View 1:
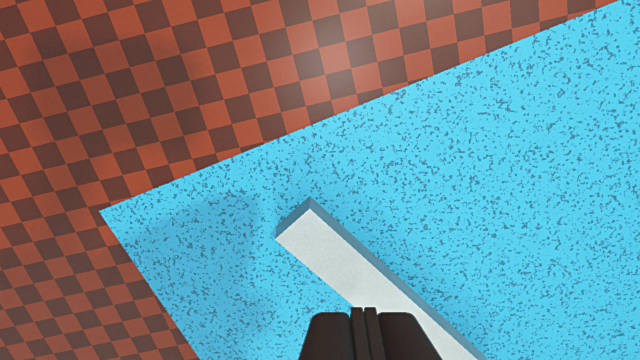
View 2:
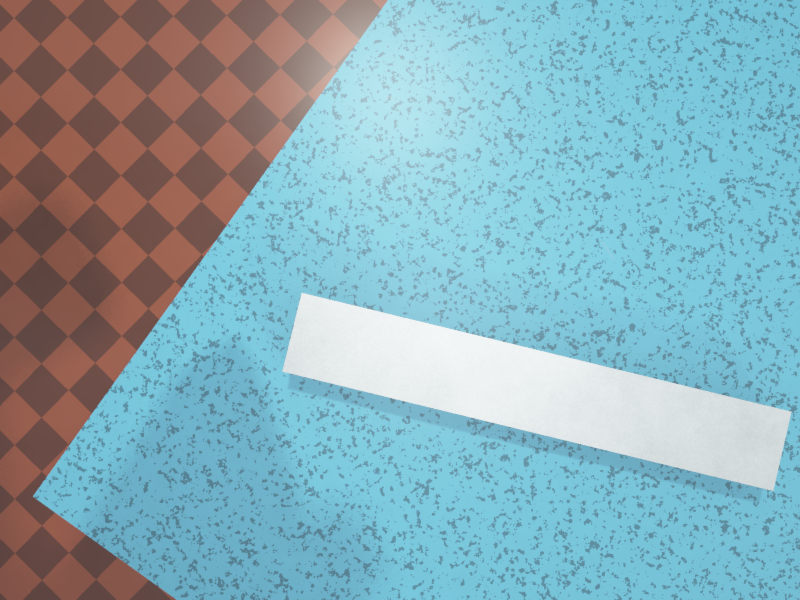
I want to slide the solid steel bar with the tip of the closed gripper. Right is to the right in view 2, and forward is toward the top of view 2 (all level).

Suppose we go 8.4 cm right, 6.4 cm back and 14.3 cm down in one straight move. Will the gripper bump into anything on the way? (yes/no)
no
